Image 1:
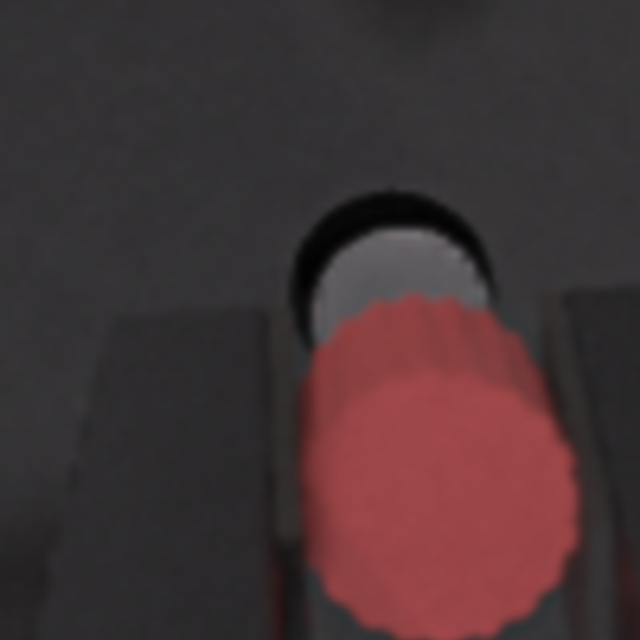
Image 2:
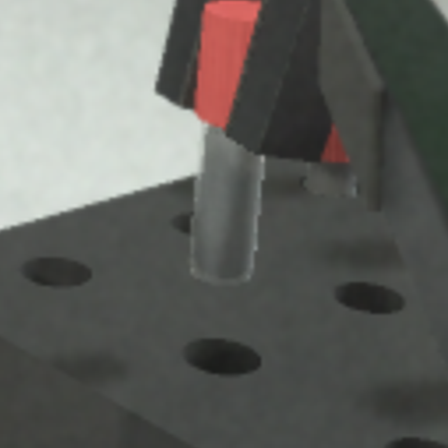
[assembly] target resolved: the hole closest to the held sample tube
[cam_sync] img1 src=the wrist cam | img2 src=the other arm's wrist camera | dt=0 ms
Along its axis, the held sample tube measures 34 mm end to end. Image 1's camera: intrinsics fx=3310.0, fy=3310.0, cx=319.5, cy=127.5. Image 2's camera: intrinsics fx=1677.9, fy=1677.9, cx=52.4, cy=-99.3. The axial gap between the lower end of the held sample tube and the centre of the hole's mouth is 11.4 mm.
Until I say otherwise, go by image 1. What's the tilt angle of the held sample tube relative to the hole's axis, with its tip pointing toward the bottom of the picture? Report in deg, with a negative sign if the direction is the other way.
0

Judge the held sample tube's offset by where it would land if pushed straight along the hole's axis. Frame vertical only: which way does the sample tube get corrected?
Toward the bottom

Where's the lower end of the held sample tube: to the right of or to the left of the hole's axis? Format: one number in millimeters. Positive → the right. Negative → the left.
0
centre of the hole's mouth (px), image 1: (391, 291)
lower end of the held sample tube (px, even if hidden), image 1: (400, 311)
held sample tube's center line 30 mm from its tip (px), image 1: (433, 477)
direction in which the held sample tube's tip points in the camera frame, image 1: [-0.02, -0.15, 0.99]
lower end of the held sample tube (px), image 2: (220, 274)
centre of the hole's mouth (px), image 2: (221, 356)
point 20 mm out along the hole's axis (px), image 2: (236, 208)
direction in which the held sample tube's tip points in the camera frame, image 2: [-0.07, 0.98, 0.19]
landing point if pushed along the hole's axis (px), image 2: (211, 357)
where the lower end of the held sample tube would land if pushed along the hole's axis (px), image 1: (391, 264)
